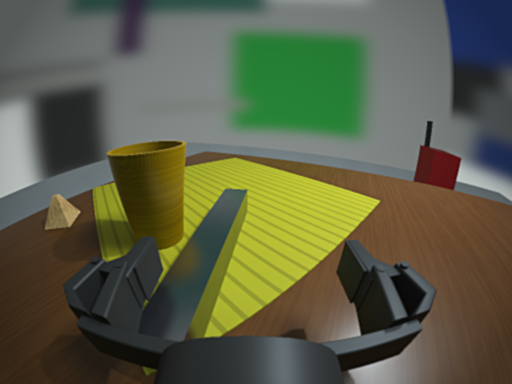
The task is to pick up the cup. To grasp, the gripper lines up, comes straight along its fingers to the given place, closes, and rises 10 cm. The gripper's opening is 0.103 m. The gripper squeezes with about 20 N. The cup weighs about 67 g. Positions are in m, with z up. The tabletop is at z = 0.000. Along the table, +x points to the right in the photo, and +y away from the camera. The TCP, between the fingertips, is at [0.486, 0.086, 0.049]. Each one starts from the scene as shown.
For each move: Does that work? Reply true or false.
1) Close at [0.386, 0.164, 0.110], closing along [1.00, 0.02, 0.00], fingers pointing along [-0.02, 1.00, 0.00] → false
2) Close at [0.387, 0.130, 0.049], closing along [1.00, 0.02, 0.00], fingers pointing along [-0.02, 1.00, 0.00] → false
